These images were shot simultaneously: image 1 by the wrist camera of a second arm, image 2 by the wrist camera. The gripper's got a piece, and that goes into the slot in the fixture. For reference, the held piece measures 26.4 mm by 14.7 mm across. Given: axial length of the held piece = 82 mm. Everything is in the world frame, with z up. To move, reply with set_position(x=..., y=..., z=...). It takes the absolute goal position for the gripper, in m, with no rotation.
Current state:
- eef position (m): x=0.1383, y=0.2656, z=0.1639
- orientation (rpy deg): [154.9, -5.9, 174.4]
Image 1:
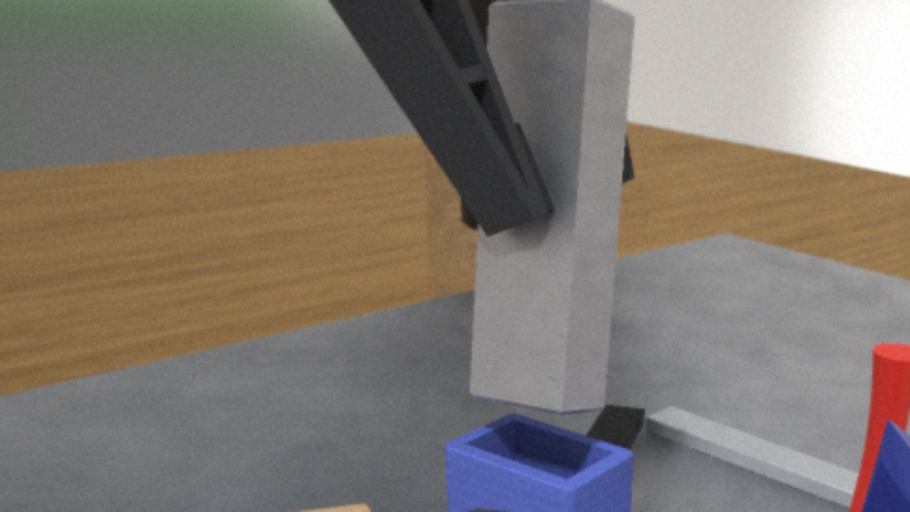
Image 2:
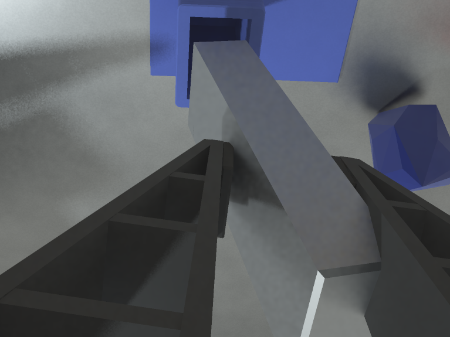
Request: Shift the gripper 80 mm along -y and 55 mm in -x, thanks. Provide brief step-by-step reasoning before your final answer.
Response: Now at x=0.1383, y=0.2656, z=0.1639
Move by x=-0.0550, y=-0.0800, z=0.0000
x: 0.1383 - 0.0550 = 0.0833
y: 0.2656 - 0.0800 = 0.1856
z: 0.1639 + 0.0000 = 0.1639
Answer: set_position(x=0.0833, y=0.1856, z=0.1639)
